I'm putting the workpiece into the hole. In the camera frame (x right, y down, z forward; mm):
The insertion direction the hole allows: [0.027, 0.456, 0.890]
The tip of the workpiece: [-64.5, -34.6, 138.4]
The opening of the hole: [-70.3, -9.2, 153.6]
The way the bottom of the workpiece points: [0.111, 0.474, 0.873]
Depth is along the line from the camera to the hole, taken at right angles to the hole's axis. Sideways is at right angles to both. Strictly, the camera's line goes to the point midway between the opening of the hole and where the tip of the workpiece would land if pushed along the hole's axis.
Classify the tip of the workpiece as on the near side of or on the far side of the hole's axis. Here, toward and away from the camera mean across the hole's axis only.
far side

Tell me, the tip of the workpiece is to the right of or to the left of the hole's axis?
right

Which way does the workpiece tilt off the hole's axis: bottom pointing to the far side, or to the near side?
near side

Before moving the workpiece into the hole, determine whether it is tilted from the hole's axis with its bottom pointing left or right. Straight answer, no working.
right
